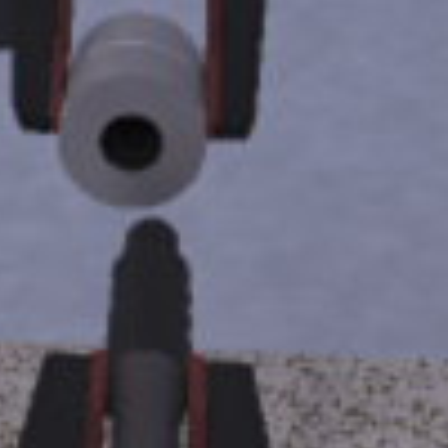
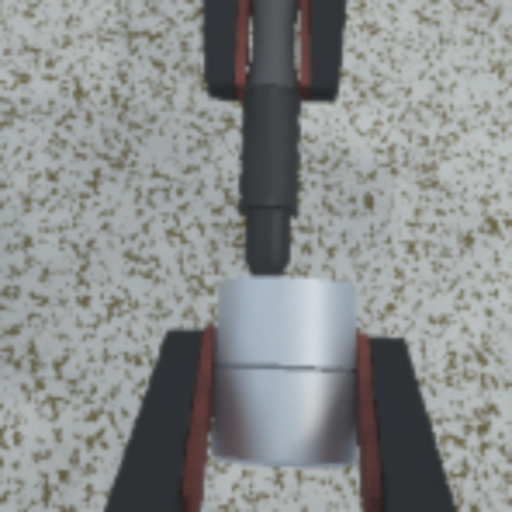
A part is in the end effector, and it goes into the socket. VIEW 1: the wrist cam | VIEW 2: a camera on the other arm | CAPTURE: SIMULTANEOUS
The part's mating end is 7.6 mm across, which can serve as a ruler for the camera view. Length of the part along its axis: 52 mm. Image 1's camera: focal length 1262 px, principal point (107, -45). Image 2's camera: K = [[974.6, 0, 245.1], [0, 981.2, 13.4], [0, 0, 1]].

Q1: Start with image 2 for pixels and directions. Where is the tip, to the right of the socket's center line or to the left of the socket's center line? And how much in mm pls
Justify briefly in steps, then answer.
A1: Tip at (266, 277), socket at (286, 285)
Gap along the axis ≈ 2.4 mm
Pushed straight in, it lands at (265, 292)
Its miss has a component of 20.7 px to the left
Scale that way ≈ 6.43 px/mm
Offset = 20.7 / 6.43 = 3.2 mm
Answer: 3.2 mm left
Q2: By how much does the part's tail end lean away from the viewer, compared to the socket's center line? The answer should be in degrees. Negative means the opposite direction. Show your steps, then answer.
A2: Tip at (266, 277)
30 mm back along its center line: (271, 101)
If it were straight, that would be at (272, 98)
The difference has a component of 2.5 px away from the viewer
At about 1.63 px/mm, that's 2.5 / 1.63 = 1.5 mm
Its tail end leans asin(1.5 / 30) = 3° that way, so its tip points toward the viewer
Answer: +3
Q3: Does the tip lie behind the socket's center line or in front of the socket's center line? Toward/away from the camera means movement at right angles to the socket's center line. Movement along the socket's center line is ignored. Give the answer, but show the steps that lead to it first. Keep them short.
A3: Image 2: tip at (266, 277), socket at (286, 285)
Image 1: tip at (152, 231), socket at (131, 143)
Let g be the gap along the axis, d the offset away from image 2's camera, and s the offset to the right in image 2
s ≈ -3.2 mm
In image 2 it looks 1.1 mm out along the axis: 0.99 g - 0.1 d = 1.1
In image 1 it looks 11.7 mm out along the axis: 0.46 g + 0.89 d + 0.05 s = 11.7
Solving: g = 2.3 mm, d = 12.1 mm
Answer: Behind
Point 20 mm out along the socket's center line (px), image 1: (125, 218)
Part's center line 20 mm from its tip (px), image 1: (149, 323)
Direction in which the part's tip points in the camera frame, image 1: [0.05, -0.37, 0.93]
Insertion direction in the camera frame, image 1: [0.06, -0.32, 0.95]
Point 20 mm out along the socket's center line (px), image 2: (290, 153)
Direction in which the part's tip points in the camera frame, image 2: [-0.04, 0.91, -0.41]
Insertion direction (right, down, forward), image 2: [-0.04, 0.93, -0.36]
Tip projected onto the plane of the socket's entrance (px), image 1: (153, 222)
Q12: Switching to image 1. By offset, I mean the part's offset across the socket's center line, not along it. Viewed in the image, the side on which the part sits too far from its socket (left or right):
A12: Right
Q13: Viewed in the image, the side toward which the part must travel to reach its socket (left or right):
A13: Left
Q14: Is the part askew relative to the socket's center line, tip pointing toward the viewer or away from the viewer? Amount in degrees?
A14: 3° toward
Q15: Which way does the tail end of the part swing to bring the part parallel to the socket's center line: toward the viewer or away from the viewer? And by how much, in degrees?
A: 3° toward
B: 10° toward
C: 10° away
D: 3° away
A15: A
